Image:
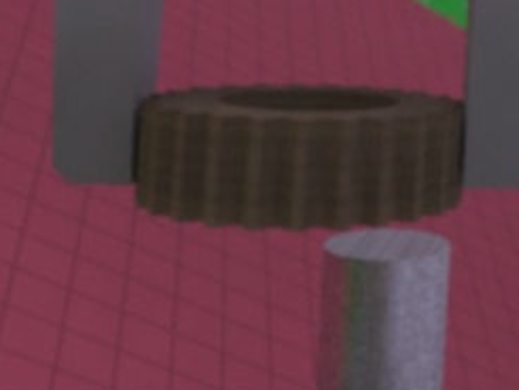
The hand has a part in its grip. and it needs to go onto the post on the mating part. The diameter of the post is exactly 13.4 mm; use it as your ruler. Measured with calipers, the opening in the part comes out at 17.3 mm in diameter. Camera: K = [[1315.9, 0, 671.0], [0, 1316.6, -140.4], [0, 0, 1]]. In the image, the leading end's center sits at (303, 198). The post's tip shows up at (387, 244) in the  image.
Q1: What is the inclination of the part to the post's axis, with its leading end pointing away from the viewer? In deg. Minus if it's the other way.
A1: -2
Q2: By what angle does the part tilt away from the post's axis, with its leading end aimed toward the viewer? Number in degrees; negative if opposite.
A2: 2
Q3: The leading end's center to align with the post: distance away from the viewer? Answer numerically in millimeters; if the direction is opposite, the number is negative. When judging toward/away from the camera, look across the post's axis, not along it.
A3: 12.4
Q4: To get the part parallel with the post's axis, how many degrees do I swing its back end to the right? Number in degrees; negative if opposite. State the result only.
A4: 0
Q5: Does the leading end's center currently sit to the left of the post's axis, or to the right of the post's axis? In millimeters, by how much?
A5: 8.7 mm left
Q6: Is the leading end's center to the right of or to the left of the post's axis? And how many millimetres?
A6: 8.7 mm left
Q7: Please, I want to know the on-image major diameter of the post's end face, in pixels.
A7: 126
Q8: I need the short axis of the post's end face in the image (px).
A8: 31
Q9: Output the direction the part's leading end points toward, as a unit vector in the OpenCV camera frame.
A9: [-0.05, 1.00, -0.07]
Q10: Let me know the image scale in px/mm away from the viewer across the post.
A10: 2.3
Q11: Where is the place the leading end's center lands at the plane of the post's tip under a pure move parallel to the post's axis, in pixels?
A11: (298, 276)
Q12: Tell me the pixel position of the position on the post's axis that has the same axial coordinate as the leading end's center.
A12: (391, 173)
